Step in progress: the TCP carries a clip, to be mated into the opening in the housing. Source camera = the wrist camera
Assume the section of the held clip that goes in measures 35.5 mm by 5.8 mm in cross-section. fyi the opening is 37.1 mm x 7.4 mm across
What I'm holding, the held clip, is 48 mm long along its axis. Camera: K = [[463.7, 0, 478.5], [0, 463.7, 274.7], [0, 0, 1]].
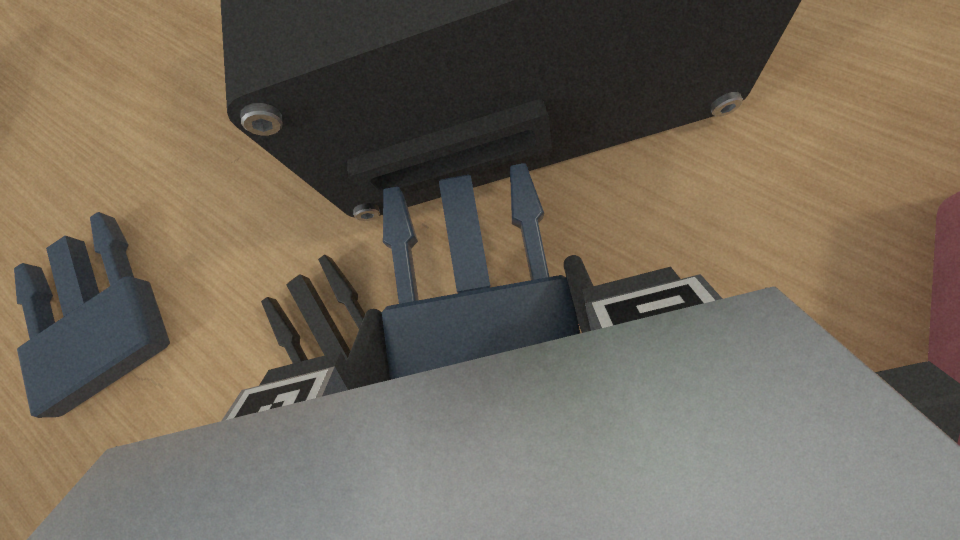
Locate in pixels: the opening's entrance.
[453, 162]

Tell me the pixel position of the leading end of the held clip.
[455, 181]

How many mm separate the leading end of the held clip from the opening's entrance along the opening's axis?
3 mm

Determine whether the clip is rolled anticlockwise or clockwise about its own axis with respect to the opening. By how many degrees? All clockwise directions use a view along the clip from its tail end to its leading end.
8° clockwise

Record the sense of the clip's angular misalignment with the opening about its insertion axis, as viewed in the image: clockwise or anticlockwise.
clockwise

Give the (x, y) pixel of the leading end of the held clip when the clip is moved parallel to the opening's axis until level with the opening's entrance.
[453, 171]

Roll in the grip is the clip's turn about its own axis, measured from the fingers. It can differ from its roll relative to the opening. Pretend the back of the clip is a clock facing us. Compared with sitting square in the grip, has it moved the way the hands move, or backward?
It has moved the way the hands move, 8°.

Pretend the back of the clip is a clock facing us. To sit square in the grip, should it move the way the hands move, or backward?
It should move backward, 8°.

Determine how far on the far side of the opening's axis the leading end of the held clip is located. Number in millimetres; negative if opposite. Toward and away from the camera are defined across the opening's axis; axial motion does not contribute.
4

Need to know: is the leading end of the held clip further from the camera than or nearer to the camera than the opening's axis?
Further

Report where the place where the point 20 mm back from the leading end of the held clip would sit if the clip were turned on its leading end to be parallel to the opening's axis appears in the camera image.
[474, 263]

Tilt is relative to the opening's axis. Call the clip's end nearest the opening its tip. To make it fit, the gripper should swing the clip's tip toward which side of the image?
Left

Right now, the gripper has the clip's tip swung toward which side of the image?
Right

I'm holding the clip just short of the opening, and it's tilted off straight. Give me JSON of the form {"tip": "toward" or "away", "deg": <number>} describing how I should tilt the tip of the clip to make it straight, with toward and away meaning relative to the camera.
{"tip": "away", "deg": 5}

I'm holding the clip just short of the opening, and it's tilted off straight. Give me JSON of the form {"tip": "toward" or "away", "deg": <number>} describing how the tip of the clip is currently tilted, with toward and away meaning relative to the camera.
{"tip": "toward", "deg": 5}

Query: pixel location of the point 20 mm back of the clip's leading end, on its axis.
[470, 266]

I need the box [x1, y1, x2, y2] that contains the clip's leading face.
[382, 162, 526, 198]

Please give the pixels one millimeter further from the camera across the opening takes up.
2.4
